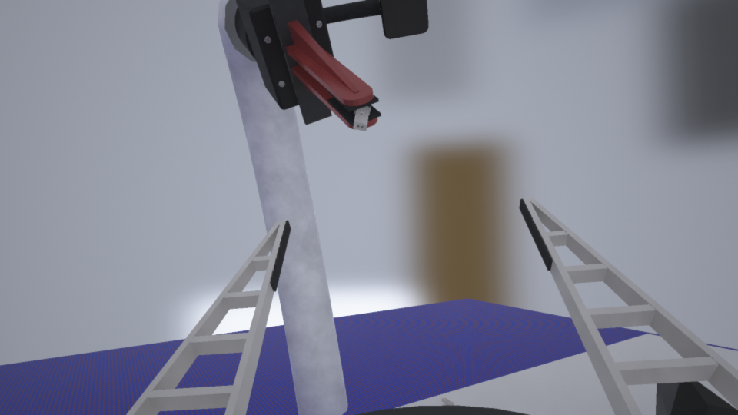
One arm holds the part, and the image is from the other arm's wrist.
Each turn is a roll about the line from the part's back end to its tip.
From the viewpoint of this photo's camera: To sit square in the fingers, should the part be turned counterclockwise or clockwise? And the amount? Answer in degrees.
20 degrees counterclockwise
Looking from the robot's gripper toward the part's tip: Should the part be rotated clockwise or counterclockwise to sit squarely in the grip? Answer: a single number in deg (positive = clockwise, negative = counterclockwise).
20
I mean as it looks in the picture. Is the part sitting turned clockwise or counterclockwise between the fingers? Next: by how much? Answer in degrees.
20 degrees clockwise
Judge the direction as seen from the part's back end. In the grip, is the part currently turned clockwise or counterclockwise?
counterclockwise
